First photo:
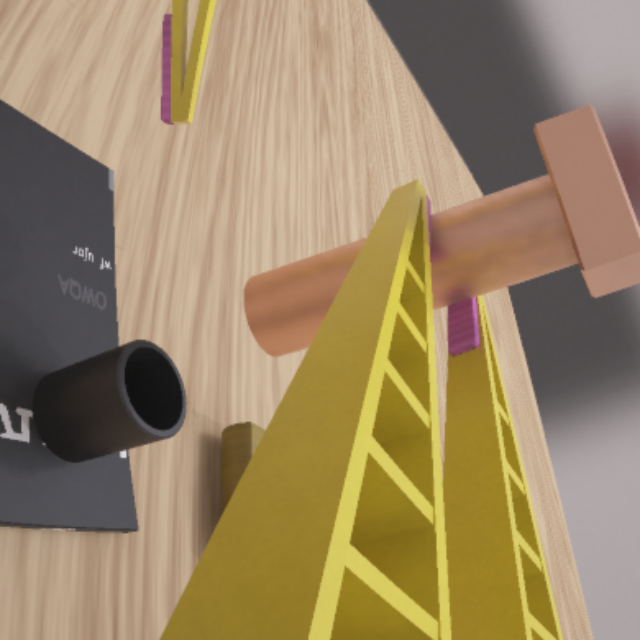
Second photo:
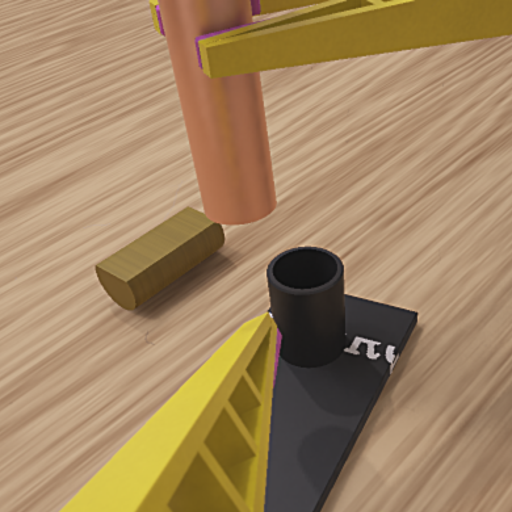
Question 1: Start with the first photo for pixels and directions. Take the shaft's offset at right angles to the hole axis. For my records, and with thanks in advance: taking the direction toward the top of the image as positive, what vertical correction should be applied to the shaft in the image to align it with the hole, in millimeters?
-5 mm
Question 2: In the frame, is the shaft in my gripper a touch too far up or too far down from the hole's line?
up
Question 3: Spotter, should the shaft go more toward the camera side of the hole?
Yes
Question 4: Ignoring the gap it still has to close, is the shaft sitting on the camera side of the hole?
No
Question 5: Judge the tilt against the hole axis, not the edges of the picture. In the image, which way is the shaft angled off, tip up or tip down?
Tip up
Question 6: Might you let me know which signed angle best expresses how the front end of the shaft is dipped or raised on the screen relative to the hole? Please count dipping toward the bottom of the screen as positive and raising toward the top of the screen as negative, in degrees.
-3°
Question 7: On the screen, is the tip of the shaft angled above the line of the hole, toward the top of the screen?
Yes
